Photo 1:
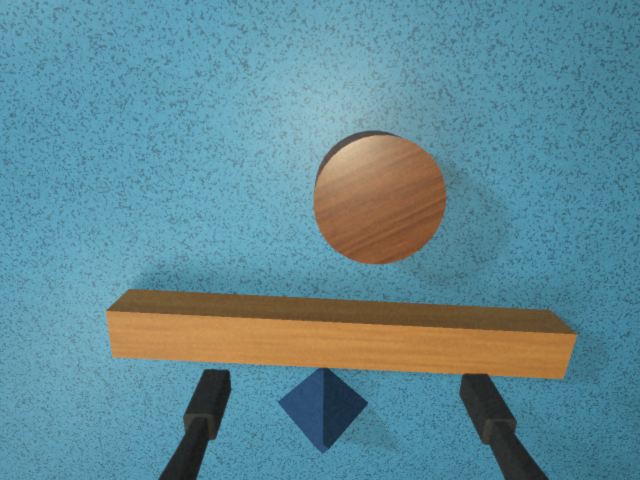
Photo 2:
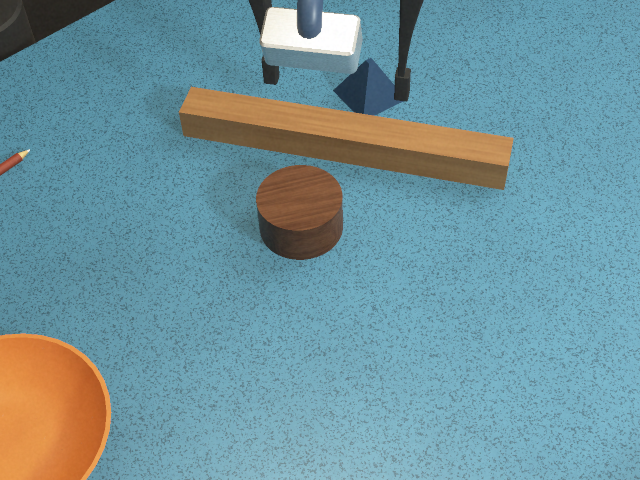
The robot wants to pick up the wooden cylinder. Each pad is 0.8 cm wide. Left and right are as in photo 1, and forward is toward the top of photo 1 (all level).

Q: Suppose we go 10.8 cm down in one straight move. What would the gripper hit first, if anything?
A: The table
